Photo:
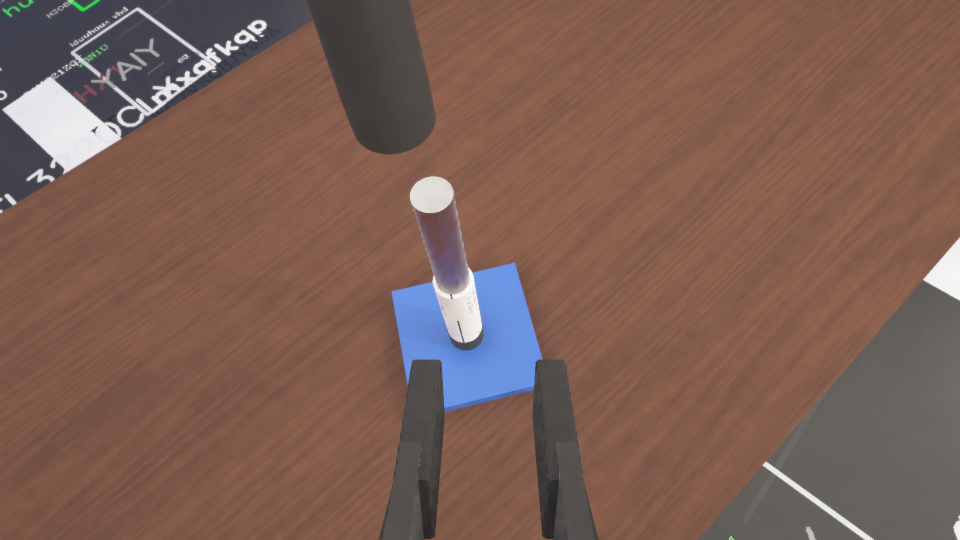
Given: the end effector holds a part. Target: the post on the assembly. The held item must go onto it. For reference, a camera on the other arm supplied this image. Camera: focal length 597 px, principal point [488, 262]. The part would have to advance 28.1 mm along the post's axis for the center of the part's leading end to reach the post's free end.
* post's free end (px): [431, 194]
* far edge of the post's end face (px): [426, 177]
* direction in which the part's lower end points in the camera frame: [0.06, 0.46, 0.89]
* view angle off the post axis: 34.9 deg
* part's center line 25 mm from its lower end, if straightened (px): [361, 8]

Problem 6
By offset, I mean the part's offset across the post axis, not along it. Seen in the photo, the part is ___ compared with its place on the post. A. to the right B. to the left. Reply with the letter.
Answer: B

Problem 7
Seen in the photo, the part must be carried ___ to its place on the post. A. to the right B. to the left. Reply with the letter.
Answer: A

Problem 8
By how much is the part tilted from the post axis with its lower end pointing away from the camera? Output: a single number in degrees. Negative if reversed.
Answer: 0.0

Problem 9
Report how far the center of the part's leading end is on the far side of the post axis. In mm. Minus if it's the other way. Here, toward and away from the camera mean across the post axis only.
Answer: -1.8

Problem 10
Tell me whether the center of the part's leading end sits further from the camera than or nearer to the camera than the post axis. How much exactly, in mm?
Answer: nearer, 1.8 mm
